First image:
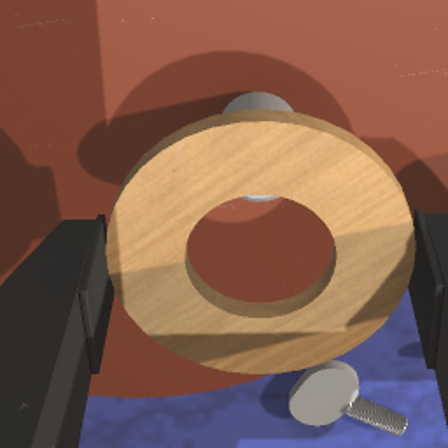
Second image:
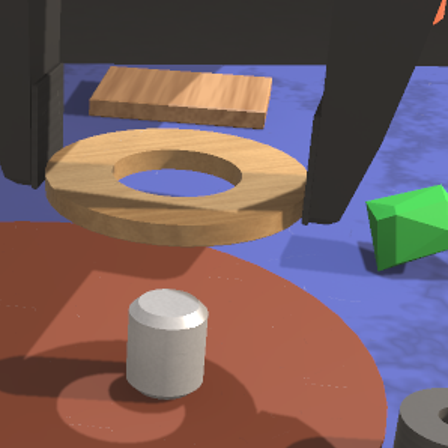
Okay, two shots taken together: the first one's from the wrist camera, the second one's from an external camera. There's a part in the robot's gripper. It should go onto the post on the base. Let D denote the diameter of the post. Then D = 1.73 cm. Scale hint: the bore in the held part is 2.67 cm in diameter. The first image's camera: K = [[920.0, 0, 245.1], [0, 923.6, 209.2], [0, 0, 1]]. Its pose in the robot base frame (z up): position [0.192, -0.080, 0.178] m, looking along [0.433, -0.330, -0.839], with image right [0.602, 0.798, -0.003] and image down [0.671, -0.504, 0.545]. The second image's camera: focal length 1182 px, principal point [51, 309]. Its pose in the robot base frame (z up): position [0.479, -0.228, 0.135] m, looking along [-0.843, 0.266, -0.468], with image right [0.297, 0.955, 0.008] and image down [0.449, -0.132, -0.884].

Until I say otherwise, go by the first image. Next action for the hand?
It's lined up and straight, so guide it straight on.

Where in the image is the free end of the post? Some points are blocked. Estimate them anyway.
[258, 171]

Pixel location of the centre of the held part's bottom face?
[260, 244]

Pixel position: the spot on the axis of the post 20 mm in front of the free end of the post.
[259, 226]

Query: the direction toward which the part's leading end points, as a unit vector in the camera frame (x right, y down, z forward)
[0.00, -0.54, 0.84]

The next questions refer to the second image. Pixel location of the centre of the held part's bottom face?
[175, 192]

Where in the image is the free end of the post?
[168, 302]

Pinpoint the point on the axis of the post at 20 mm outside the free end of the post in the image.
[174, 218]

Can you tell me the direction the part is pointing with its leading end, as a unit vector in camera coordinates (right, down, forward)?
[-0.01, 0.88, 0.47]

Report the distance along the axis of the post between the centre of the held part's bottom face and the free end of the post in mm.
26 mm

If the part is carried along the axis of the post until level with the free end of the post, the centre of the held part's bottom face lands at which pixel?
[168, 302]

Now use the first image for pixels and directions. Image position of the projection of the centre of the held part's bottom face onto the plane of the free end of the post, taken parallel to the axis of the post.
[258, 171]
